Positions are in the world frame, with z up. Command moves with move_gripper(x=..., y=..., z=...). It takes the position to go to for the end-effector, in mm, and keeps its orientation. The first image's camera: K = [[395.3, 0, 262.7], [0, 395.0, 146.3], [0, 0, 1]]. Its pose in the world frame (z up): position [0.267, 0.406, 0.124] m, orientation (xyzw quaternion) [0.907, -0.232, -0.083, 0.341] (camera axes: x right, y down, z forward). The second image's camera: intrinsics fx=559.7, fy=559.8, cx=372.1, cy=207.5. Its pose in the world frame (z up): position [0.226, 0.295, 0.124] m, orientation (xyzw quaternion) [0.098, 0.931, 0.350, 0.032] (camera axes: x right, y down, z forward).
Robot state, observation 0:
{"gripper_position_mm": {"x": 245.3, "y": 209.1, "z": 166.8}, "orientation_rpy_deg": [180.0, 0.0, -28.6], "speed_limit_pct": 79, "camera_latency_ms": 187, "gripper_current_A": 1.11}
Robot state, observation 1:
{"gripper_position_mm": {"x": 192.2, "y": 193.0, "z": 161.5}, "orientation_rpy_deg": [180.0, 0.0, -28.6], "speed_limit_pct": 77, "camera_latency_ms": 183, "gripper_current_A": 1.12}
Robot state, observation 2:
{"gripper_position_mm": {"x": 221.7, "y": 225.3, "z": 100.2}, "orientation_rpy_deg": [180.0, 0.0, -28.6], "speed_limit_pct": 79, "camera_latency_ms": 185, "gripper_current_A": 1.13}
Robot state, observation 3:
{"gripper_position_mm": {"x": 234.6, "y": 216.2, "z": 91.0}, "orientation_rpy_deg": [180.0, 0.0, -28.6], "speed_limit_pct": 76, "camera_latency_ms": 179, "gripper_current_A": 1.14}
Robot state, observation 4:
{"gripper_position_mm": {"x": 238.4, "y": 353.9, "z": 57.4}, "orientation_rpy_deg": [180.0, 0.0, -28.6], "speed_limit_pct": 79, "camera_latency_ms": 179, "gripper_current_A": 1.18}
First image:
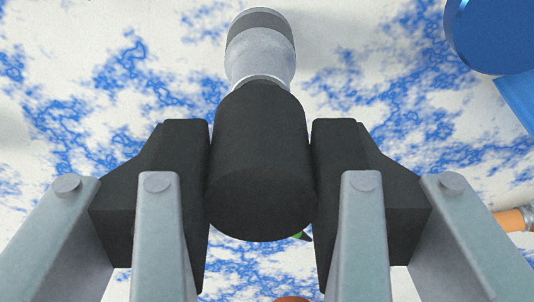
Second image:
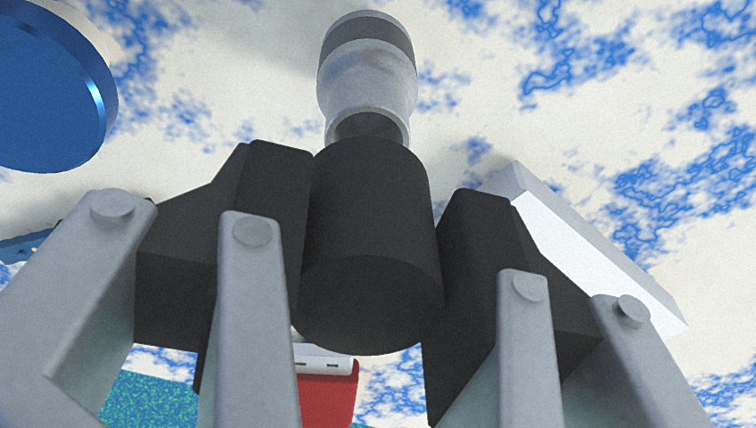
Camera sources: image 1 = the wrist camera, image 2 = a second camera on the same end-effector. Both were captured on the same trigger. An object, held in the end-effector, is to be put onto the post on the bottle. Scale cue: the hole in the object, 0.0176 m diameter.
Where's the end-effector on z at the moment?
57.4 mm

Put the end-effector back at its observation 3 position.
move_gripper(x=234.6, y=216.2, z=91.0)

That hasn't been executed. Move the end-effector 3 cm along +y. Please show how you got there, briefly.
Now at {"x": 238.4, "y": 353.9, "z": 57.4}
Move by {"x": 0.0, "y": 30.0, "z": 0.0}
x: 238.4 + 0.0 = 238.4
y: 353.9 + 30.0 = 383.9
z: 57.4 + 0.0 = 57.4
Answer: move_gripper(x=238.4, y=383.9, z=57.4)
